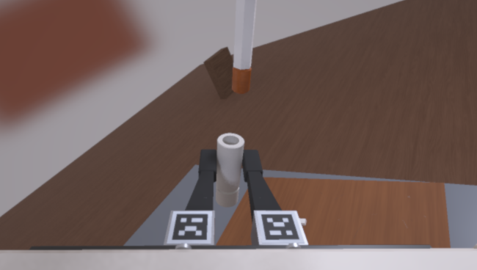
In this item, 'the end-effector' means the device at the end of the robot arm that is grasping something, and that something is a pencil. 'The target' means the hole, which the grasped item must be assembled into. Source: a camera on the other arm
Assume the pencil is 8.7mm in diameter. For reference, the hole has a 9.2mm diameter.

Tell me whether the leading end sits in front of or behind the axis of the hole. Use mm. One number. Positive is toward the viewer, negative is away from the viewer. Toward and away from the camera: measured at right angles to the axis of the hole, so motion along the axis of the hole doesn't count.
-6.2

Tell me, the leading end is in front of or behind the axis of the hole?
Behind

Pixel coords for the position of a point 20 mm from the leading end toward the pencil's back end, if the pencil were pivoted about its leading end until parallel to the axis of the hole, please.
(244, 47)

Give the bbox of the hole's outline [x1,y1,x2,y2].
[222, 135, 239, 145]

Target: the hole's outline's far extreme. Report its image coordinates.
(231, 135)

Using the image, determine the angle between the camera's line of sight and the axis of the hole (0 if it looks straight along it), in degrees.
56

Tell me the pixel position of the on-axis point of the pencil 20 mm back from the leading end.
(243, 47)

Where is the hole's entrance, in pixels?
(230, 140)

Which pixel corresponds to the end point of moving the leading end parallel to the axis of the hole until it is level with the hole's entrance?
(236, 134)

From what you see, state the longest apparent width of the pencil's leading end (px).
13

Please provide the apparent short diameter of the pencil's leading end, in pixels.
6

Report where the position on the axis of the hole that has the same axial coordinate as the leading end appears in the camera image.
(233, 95)

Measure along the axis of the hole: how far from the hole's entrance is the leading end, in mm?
25.3 mm

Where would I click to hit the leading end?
(240, 90)

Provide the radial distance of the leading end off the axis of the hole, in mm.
6.9
